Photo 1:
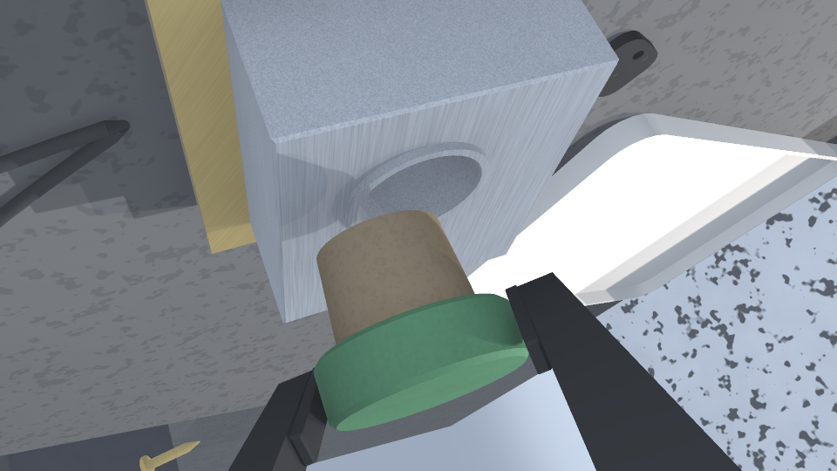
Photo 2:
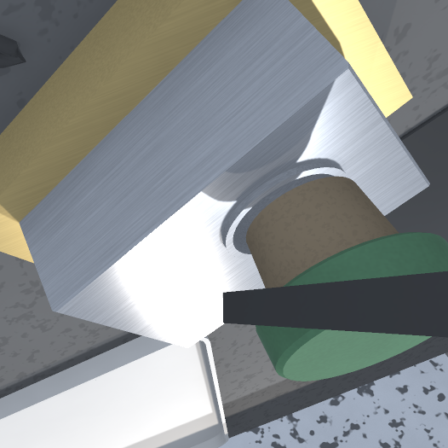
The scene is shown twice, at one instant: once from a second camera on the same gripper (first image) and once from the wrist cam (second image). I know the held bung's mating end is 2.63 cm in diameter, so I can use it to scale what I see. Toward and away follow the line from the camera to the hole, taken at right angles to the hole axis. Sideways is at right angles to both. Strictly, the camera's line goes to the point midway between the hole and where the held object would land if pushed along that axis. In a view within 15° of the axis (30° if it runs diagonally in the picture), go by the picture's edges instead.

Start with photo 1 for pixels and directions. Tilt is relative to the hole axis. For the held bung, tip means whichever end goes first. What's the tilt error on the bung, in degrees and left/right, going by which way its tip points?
2.5° right

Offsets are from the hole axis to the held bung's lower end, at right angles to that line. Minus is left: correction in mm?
11.1 mm

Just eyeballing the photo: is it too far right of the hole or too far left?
It's too far left.

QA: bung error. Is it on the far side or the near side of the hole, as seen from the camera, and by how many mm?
Near side, 7.9 mm

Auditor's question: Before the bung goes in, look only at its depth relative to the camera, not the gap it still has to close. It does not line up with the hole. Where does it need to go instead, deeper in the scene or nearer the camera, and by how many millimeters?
Deeper in the scene, 7.9 mm

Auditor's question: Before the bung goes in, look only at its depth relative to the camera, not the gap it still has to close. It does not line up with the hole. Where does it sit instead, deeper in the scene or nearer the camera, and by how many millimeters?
Nearer the camera, 7.9 mm

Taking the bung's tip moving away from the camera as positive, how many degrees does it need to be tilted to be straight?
2.9°

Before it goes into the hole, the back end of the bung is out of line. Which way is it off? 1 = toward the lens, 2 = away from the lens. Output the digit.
2
